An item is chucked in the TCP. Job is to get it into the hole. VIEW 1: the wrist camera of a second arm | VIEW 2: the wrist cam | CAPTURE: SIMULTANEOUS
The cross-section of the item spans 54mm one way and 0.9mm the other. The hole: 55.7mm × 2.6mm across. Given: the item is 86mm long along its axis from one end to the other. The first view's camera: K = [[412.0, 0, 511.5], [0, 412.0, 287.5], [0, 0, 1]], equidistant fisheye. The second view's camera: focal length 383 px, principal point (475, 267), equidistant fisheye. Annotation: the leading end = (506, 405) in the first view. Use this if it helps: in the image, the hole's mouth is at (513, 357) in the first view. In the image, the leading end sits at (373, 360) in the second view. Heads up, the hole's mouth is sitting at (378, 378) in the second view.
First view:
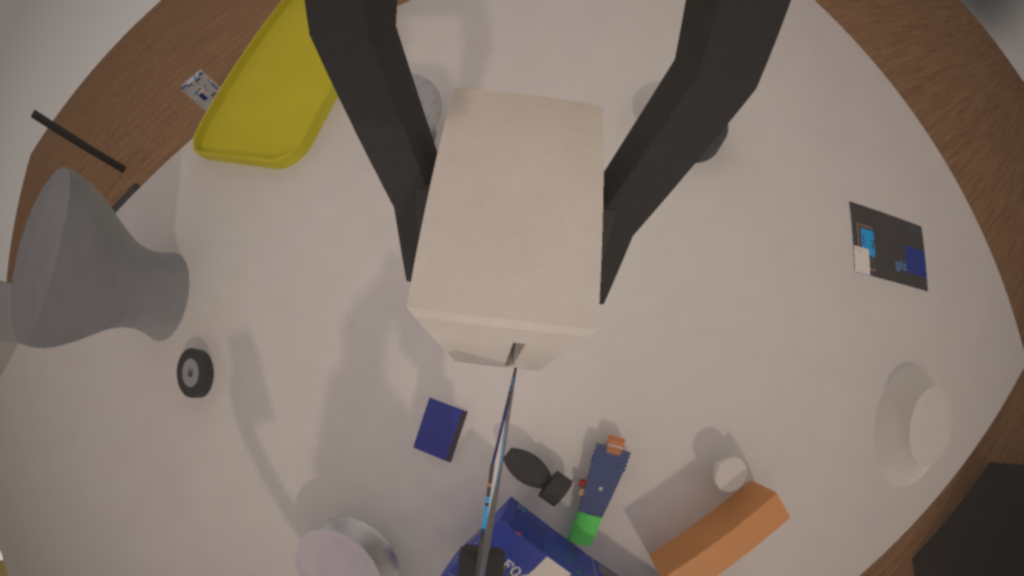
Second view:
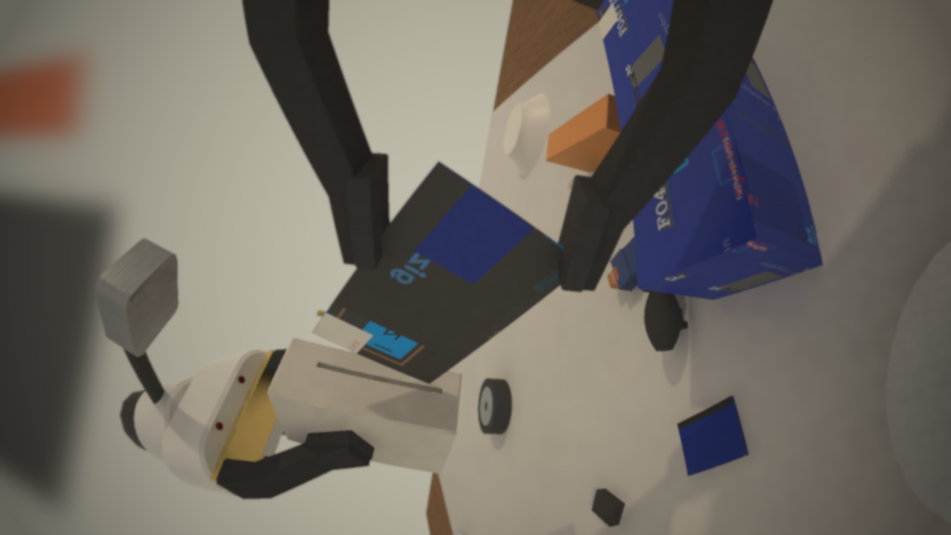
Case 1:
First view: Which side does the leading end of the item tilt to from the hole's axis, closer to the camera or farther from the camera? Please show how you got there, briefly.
If it were straight, the item would be seen about 90° from end-on
It's seen about 117° from end-on
Its tail end leans 117 - 90 = 27° farther from the camera, so its leading end points closer to the camera
So: closer
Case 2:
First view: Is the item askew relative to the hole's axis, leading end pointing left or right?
right
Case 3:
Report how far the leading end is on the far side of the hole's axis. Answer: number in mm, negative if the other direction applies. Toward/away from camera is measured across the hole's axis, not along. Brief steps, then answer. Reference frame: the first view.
The first view: leading end at (506, 405), hole at (513, 357)
The second view: leading end at (373, 360), hole at (378, 378)
Let g be the gap along the axis, d the offset away from the first view's camera, and s the offset to the right in the first view
s ≈ -0.2 mm
In the first view it looks 12.4 mm out along the axis: 0.99 g + 0.11 d = 12.4
In the second view it looks -2.4 mm across the axis (right is positive): 0.99 d + 0.17 s = -2.4
Solving: g = 12.8 mm, d = -2.4 mm
So: -2.4
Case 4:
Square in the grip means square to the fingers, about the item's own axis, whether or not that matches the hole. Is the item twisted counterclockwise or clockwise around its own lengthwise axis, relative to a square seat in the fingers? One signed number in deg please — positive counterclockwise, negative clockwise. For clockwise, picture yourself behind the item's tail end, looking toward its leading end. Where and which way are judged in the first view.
5
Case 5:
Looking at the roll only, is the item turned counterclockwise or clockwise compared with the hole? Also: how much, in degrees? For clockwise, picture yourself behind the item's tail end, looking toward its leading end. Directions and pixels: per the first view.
counterclockwise, 5°
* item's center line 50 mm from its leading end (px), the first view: (487, 539)
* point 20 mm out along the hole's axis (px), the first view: (504, 432)
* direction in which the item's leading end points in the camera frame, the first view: [0.13, -0.97, -0.19]
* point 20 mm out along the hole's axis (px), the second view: (379, 349)
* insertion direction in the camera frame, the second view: [-0.20, 0.76, 0.61]
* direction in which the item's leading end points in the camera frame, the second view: [-0.62, 0.59, 0.52]
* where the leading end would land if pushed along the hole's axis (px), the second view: (373, 377)
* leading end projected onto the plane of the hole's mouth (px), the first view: (512, 356)
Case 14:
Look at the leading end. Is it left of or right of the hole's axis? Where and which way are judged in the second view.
left
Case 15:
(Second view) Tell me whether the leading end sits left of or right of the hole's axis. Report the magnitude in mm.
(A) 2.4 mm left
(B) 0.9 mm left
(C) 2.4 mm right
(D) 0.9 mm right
A
